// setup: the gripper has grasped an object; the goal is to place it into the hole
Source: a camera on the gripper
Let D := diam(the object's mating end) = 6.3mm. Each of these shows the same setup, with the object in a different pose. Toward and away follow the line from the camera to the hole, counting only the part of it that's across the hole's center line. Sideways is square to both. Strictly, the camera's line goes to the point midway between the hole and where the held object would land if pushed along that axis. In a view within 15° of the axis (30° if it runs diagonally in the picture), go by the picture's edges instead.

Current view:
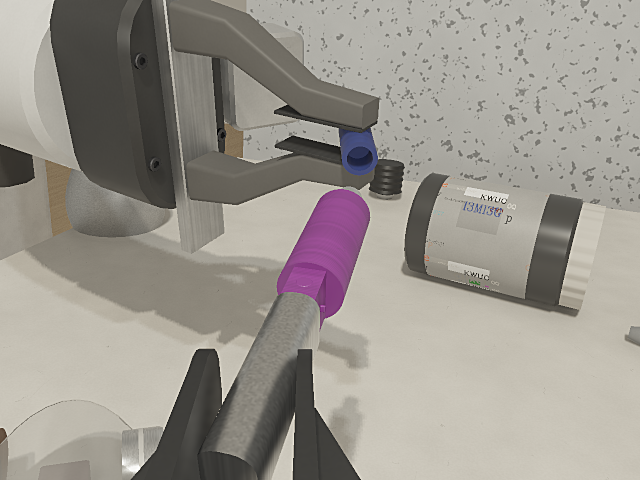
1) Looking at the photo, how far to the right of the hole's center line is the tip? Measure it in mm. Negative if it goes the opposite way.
-4.1

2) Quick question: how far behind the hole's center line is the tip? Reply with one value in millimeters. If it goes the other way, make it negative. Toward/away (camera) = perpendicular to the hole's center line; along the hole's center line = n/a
0.7
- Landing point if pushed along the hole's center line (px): (345, 163)

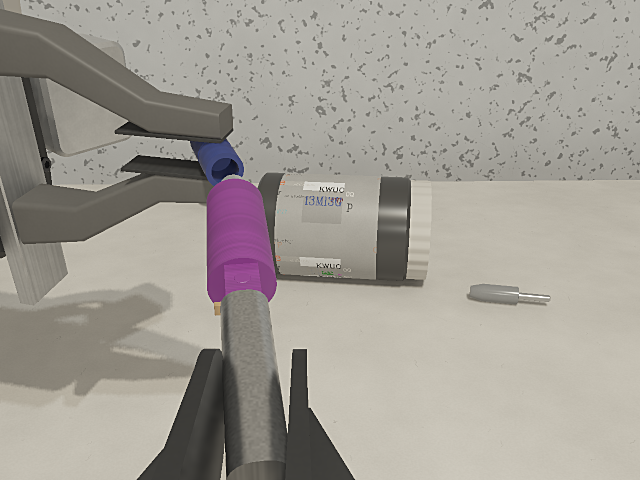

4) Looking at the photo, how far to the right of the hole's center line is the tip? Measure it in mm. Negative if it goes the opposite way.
-0.2

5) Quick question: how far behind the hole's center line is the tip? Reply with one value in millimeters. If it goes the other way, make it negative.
-0.2
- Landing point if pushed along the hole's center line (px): (224, 170)

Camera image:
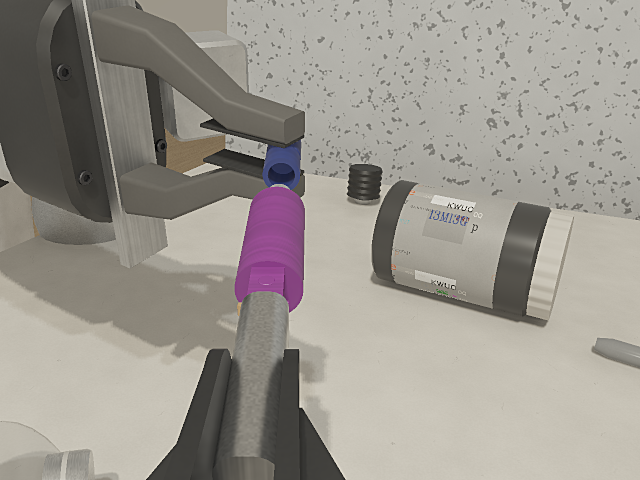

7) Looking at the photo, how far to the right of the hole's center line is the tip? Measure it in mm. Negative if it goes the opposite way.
0.0

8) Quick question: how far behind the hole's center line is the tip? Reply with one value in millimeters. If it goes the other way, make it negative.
0.0
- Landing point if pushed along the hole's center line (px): (281, 175)
